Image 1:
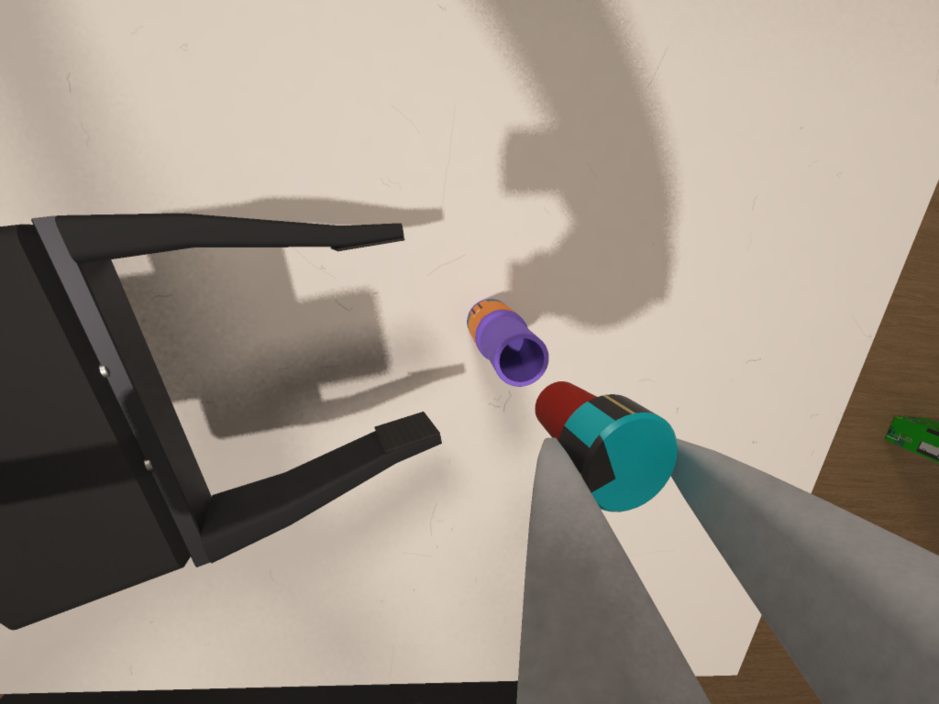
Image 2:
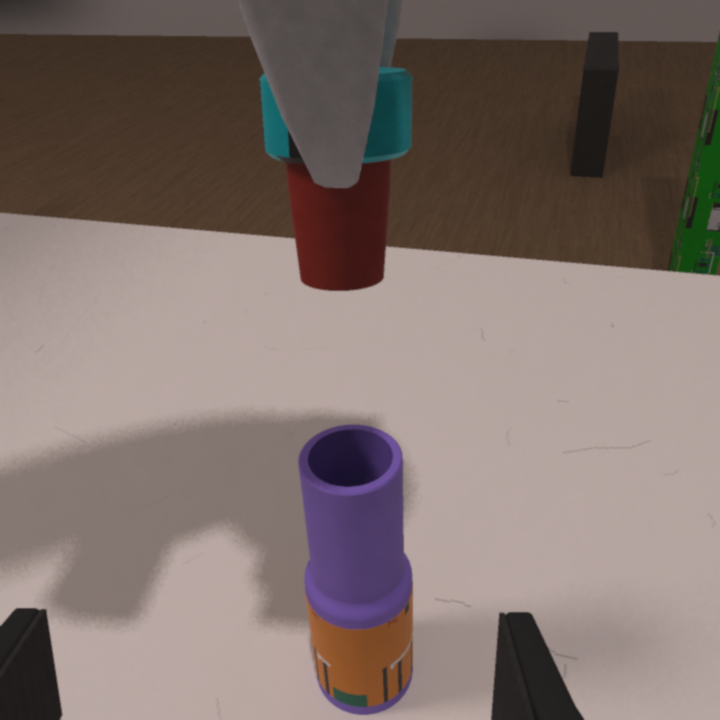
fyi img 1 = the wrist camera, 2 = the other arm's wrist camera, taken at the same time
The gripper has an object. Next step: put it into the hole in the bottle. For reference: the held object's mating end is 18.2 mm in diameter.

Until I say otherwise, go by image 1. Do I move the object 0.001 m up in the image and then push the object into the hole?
No. Swing the object's tail end 9° left, pivoting on its leading end. Then make that move, and push it straight in.
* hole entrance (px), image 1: [521, 360]
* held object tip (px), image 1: [558, 405]
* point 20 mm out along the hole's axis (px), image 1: [535, 376]
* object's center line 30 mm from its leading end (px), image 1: [617, 453]
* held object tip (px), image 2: [342, 277]
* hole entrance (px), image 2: [350, 456]
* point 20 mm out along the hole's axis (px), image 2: [345, 383]
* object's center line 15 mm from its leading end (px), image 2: [339, 196]
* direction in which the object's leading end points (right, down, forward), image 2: [0.02, 0.91, 0.42]
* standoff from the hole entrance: 0.045 m
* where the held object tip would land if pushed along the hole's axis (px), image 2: [353, 455]
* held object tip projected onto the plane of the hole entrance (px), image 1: [522, 362]
